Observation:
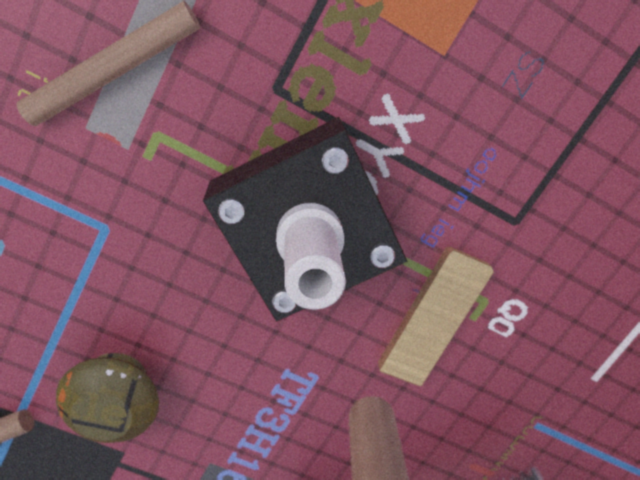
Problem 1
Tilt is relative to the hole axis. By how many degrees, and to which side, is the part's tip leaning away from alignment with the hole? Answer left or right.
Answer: 2 degrees, right
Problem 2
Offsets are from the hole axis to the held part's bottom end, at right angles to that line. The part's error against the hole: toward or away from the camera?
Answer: Away
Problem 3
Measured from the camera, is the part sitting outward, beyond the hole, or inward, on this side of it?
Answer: Outward
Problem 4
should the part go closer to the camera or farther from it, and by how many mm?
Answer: closer to the camera, 5 mm
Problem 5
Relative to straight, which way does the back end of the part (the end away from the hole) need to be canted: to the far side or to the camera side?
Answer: Far side
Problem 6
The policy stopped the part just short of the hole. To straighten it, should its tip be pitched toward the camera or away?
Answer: Its tip should be pitched toward the camera.
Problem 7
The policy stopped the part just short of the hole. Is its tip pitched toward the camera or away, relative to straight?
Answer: Its tip is pitched away from the camera.
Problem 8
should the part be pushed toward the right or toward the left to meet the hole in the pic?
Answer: toward the left
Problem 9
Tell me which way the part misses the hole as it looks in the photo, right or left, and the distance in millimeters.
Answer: Right, 6 millimeters
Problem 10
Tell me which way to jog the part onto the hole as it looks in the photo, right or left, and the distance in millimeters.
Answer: Left, 6 millimeters
